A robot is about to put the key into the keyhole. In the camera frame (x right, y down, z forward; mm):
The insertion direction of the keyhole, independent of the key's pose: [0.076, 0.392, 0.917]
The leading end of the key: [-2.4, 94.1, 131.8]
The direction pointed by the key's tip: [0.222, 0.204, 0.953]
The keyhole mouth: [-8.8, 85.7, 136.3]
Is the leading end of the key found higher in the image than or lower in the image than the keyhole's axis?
Lower
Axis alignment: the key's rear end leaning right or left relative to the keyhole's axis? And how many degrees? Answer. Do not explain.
Left, 9 deg
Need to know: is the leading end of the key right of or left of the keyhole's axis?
Right
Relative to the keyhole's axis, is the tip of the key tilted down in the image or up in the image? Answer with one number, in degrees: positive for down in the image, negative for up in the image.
-11
